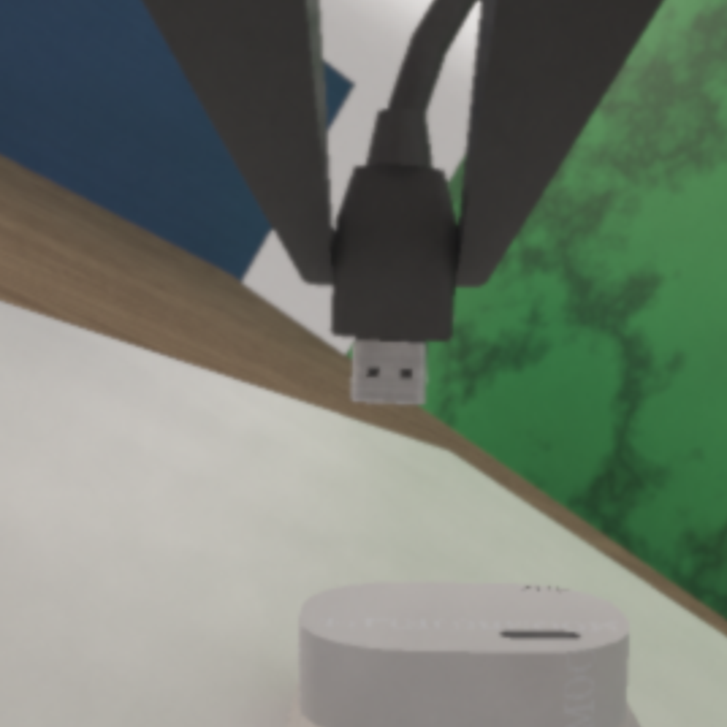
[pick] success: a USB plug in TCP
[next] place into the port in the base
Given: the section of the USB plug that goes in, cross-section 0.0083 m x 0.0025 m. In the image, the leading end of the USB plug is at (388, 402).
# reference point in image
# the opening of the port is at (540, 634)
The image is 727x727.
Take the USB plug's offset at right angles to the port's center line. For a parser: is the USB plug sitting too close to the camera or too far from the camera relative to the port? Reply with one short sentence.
It is too far from the camera.
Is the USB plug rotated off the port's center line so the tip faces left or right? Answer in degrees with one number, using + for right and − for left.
-2
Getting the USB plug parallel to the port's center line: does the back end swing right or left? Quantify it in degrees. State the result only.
Left, 2°
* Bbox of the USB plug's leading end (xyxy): [351, 400, 425, 404]
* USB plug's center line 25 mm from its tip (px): (399, 173)
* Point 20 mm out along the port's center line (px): (546, 454)
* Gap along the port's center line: 24.8 mm
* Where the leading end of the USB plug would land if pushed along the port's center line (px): (385, 618)
